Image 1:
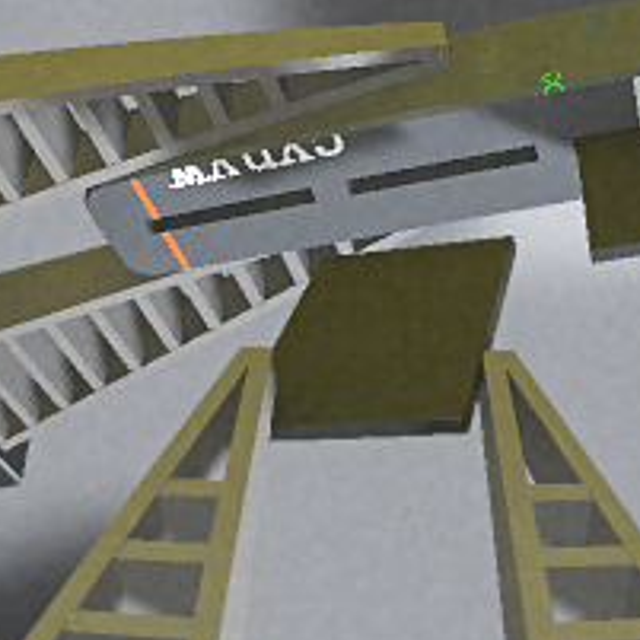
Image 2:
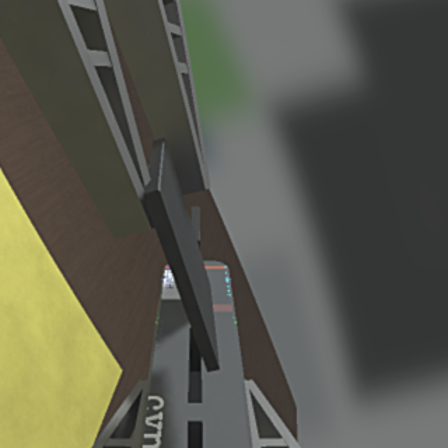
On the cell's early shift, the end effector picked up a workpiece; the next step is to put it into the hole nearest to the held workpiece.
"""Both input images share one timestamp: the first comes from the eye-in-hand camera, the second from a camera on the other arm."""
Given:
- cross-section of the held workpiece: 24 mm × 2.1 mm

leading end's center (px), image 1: (417, 253)
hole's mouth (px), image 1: (440, 170)
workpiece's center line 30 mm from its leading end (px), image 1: (348, 418)
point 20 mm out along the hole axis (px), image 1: (438, 288)
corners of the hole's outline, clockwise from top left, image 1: (344, 180), (535, 144), (539, 160), (350, 195)
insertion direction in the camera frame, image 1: [0.06, -0.73, 0.68]
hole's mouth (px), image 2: (195, 361)
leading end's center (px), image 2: (209, 324)
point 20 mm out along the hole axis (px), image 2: (195, 272)
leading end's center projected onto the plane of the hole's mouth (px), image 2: (208, 371)
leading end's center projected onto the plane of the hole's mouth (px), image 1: (420, 190)
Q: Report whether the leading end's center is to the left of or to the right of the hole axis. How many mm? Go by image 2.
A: right, 3 mm
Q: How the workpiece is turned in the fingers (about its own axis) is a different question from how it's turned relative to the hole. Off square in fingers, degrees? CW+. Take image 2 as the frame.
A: -17°
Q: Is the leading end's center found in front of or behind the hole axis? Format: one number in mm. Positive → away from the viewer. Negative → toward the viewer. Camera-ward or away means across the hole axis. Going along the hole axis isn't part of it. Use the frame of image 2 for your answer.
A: -3
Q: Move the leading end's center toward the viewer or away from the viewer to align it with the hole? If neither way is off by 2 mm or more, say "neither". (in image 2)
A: away
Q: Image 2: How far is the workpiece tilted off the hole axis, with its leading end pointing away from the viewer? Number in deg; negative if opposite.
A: +8
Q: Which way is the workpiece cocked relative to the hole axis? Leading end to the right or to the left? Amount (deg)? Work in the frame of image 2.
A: right, 15°
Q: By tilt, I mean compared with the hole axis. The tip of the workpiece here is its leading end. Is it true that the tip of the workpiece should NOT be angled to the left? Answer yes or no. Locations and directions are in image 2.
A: no
